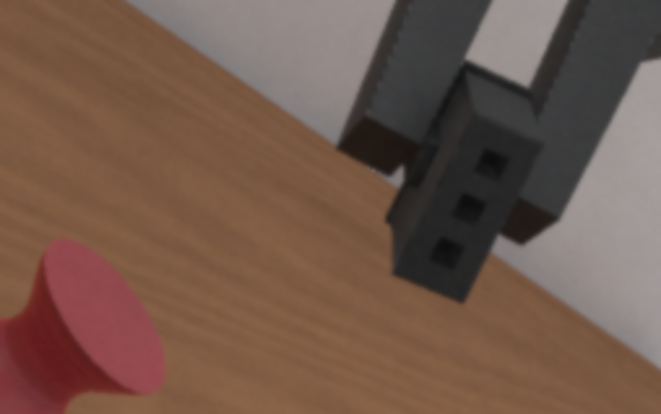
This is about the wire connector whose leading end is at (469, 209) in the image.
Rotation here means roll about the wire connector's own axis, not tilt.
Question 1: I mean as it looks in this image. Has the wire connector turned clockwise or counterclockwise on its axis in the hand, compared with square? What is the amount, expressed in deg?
Counterclockwise, 4°

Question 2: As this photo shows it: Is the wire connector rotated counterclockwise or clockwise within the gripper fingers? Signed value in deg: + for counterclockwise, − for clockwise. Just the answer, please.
4

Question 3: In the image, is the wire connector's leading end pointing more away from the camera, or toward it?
Toward

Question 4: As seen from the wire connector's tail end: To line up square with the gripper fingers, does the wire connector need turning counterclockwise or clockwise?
Counterclockwise
